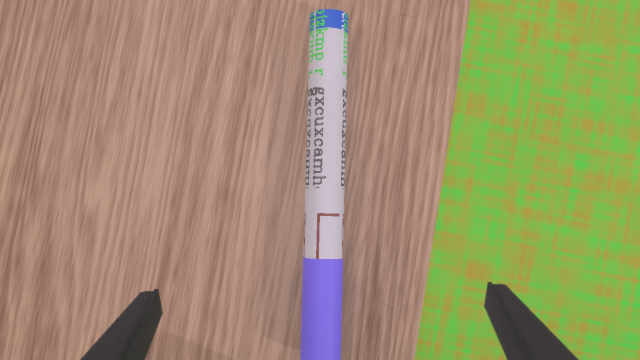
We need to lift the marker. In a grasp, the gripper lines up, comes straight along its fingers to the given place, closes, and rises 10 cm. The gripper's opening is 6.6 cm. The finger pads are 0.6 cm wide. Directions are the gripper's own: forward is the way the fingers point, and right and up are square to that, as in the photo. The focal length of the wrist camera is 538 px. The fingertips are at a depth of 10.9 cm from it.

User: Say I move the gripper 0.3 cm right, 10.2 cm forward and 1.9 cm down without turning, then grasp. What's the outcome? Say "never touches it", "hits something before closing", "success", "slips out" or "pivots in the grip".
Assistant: never touches it

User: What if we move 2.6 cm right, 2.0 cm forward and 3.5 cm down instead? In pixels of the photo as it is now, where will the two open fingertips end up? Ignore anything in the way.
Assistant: (297, 355) and (546, 350)

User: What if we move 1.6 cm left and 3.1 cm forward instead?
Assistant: (129, 223) and (387, 217)
